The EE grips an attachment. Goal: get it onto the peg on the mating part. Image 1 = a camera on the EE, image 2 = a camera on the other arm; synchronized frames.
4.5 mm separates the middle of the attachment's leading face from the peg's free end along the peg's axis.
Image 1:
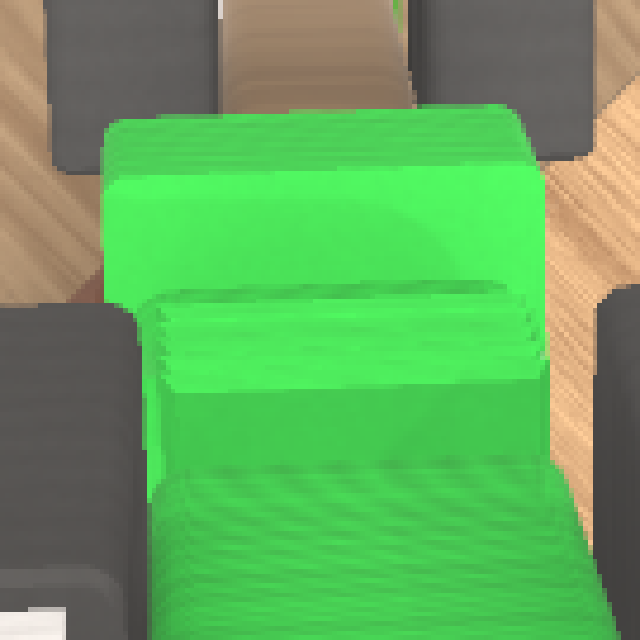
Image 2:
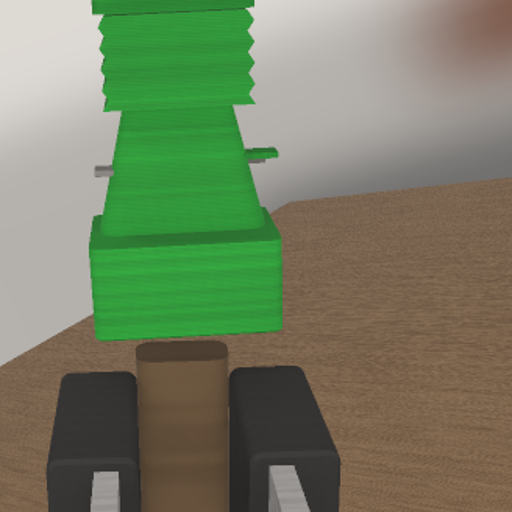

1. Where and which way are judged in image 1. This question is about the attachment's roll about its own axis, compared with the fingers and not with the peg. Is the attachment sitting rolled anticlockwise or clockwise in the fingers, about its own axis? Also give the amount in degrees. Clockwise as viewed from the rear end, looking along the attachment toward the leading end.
0 deg
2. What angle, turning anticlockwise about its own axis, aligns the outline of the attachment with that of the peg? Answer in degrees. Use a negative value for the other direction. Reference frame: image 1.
0
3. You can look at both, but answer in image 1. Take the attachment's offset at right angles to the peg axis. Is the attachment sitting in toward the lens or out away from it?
out
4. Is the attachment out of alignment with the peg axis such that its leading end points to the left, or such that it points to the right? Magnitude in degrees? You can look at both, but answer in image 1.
left, 1 deg
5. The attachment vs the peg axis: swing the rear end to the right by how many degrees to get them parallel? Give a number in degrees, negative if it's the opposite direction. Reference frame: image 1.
-1
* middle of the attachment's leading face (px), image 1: x=316, y=273
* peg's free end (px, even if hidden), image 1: x=326, y=209
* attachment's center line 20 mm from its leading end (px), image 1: x=336, y=392
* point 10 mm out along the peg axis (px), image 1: x=332, y=261
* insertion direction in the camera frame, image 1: [-0.05, -0.31, 0.95]
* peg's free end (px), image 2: x=181, y=350
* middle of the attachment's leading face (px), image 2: x=186, y=313
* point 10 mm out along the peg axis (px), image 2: x=180, y=280
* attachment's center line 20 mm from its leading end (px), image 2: x=179, y=167
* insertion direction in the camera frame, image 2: [0.02, 0.93, 0.36]
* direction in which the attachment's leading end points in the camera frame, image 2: [0.05, 0.93, 0.36]
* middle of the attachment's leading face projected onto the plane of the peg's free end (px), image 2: x=186, y=344
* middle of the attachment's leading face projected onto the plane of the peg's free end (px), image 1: x=314, y=250
